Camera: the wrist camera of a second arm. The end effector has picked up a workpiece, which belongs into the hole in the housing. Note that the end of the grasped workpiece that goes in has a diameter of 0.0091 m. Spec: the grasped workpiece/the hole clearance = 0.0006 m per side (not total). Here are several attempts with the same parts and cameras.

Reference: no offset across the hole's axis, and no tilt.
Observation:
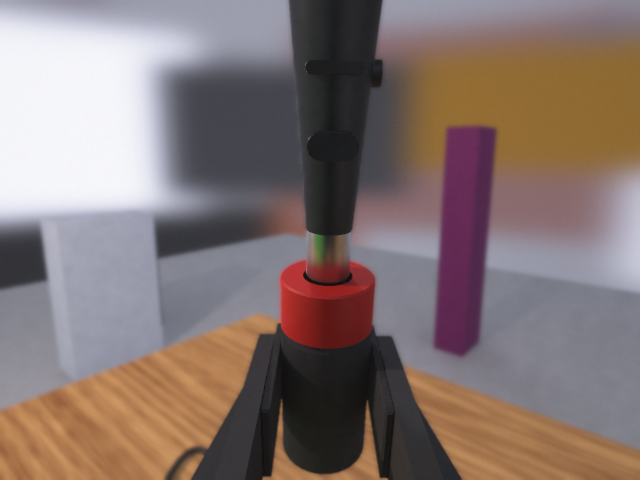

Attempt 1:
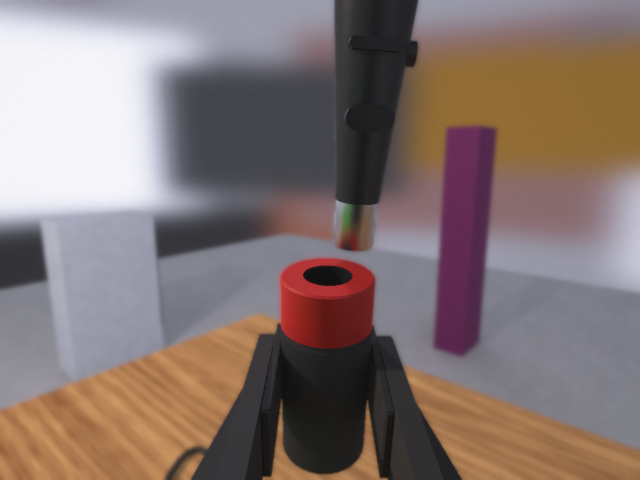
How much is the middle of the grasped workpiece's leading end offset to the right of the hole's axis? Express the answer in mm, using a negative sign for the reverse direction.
5.1
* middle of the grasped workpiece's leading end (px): (352, 244)
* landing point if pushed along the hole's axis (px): (351, 263)
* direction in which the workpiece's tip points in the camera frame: [-0.06, 0.94, 0.32]
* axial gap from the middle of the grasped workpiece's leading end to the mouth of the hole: 4.4 mm

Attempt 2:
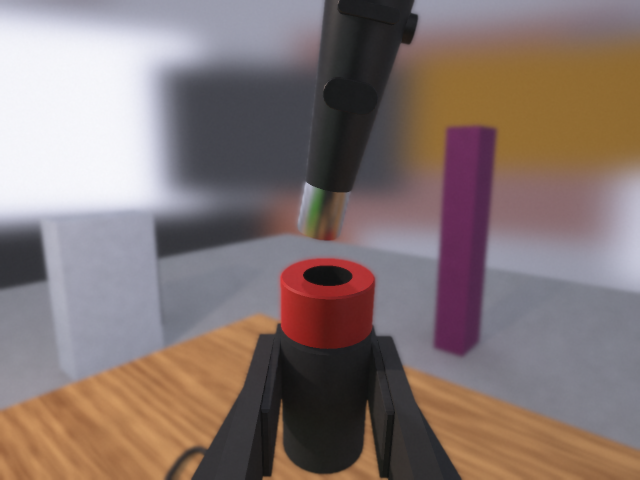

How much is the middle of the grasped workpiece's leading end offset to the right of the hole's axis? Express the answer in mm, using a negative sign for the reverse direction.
-2.1
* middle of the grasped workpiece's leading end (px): (318, 231)
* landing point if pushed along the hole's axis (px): (317, 272)
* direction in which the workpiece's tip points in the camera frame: [-0.20, 0.90, 0.40]
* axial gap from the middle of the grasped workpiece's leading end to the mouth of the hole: 9.2 mm
